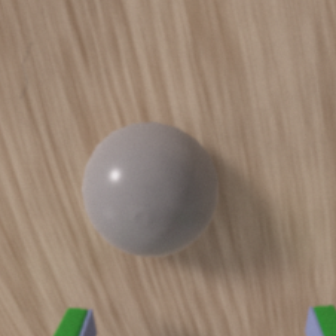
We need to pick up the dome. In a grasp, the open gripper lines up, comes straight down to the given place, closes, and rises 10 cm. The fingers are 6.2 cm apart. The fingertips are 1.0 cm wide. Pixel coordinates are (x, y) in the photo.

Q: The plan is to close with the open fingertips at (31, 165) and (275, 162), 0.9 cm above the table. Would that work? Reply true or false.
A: false
